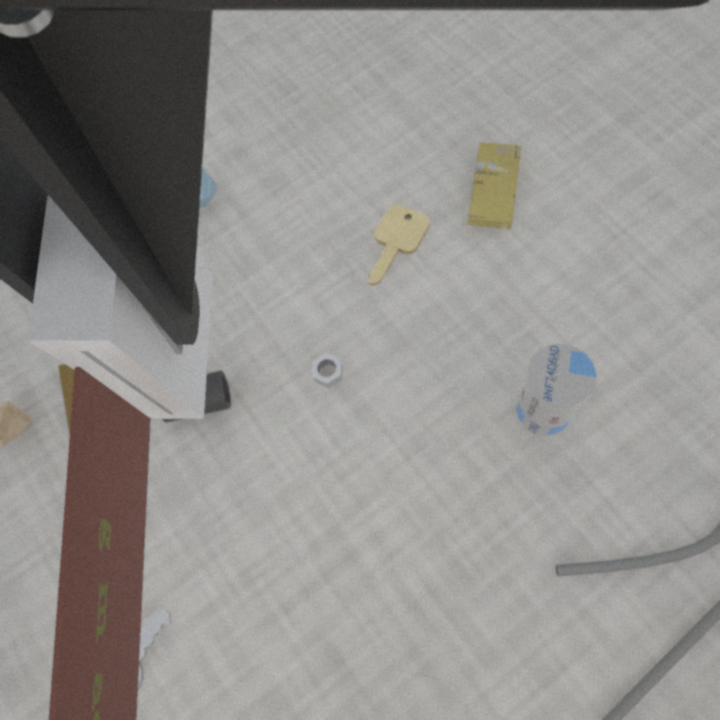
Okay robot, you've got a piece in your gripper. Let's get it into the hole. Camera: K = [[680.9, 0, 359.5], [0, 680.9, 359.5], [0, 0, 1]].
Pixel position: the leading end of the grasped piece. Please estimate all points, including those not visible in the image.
(120,397)
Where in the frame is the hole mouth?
(136,388)
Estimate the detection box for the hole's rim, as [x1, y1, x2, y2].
[81, 352, 174, 413]
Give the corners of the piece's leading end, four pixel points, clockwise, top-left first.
(77,368), (83,368), (149,416), (145,417)
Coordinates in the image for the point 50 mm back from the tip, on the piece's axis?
(104,673)
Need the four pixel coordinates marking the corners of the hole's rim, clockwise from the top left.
(81,352), (89,352), (174,413), (168,413)
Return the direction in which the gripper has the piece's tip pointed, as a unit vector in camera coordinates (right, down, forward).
[-0.02, -0.97, 0.23]
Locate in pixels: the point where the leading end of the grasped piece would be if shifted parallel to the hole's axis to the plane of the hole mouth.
(121,385)
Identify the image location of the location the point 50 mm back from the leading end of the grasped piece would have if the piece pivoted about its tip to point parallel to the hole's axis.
(93,675)
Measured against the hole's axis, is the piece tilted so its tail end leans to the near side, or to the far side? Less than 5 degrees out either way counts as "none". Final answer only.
none
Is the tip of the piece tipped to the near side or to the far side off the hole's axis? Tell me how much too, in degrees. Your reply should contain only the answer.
Near side, 1 degree
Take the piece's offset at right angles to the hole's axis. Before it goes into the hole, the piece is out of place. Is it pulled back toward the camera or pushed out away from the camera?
Pulled back
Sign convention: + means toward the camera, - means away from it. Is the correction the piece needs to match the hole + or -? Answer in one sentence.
The correction is -.
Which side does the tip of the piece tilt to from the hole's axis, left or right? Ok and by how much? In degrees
Left, 2 degrees
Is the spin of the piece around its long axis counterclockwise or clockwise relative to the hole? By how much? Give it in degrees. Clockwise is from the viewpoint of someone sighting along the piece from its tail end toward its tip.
Clockwise, 5 degrees
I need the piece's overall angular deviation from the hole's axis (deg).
2 degrees
